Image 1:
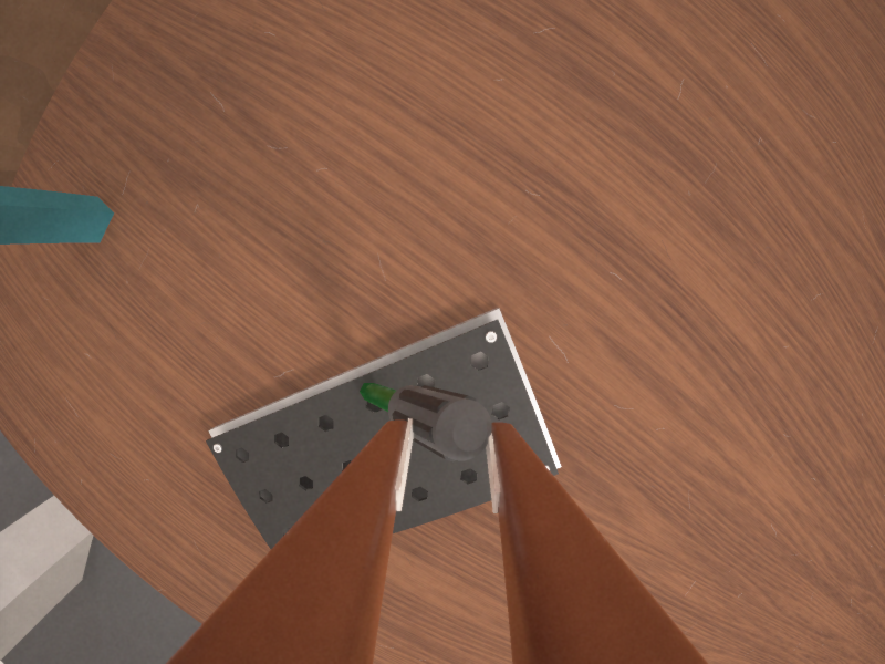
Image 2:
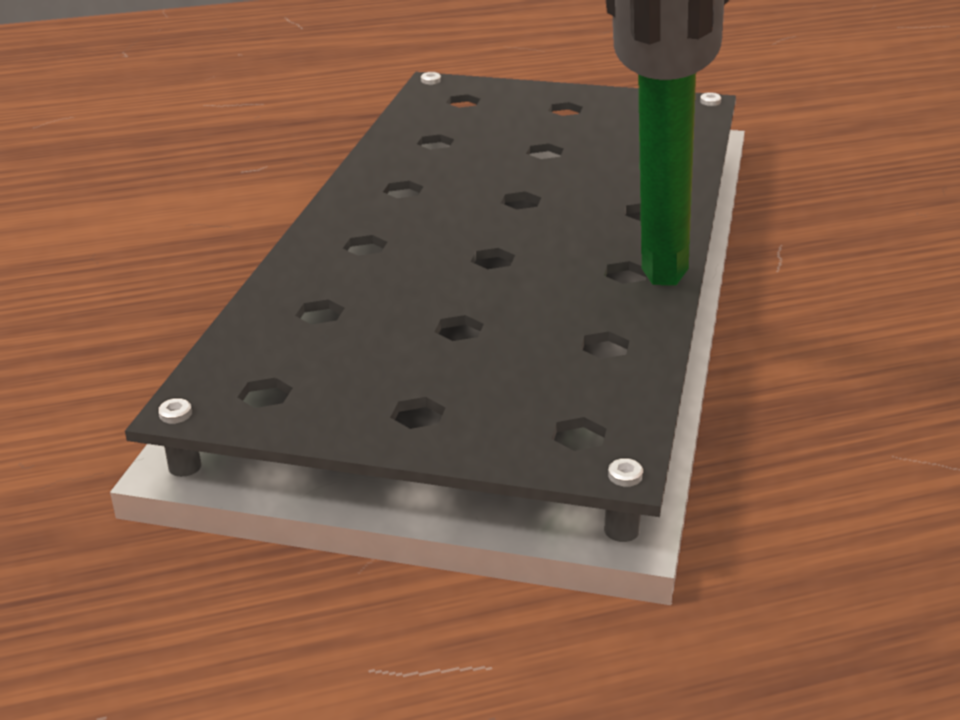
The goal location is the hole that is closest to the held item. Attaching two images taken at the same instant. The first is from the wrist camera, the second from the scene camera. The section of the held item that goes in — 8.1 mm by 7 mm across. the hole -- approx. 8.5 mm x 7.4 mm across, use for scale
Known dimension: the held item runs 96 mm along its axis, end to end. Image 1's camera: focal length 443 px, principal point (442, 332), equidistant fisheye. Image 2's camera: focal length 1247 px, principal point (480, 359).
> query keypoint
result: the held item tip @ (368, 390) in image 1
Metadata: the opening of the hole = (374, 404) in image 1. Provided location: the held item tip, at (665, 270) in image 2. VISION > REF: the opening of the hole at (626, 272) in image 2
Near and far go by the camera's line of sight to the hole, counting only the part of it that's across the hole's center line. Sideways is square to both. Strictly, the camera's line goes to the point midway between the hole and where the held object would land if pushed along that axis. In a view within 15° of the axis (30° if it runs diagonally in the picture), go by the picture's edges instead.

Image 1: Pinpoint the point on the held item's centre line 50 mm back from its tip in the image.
(405, 406)
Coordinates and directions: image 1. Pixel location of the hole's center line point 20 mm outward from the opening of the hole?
(365, 420)
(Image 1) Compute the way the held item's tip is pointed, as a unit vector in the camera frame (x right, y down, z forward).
[-0.40, 0.02, 0.92]
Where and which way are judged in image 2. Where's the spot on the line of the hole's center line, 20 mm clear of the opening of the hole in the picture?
(632, 167)
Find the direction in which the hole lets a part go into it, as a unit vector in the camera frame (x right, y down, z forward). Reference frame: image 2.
[0.01, 0.84, 0.54]
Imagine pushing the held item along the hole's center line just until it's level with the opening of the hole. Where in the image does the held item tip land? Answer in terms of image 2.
(664, 278)
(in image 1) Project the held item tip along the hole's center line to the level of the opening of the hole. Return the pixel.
(368, 389)
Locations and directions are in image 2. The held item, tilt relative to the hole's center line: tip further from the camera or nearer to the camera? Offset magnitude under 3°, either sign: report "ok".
Further
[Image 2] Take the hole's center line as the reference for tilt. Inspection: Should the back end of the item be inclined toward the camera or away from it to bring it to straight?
The back end should be inclined 27° away from the camera.
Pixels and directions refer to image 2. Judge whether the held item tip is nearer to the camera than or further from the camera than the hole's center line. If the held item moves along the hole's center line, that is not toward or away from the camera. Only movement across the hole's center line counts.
Nearer
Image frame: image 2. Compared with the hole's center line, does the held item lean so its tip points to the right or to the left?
Right
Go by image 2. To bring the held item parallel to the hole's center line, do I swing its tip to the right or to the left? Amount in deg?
Left, 3°
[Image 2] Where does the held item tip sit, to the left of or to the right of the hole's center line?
Right
